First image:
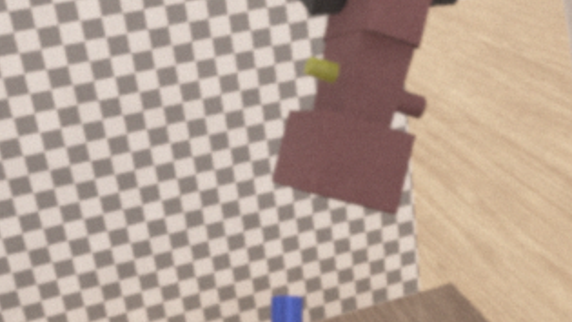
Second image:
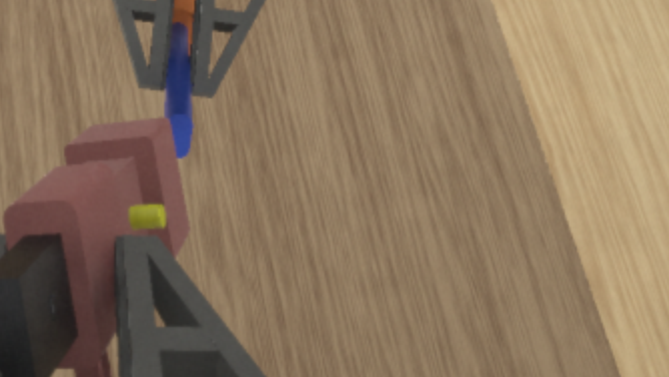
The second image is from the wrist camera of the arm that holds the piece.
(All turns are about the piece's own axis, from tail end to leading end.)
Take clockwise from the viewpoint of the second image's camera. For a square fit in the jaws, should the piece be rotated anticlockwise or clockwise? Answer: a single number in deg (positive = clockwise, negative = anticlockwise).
12
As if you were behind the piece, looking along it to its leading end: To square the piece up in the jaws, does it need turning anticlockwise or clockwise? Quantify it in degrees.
Clockwise, 12°
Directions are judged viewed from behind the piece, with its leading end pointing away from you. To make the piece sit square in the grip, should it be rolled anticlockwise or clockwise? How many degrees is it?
Clockwise, 12°
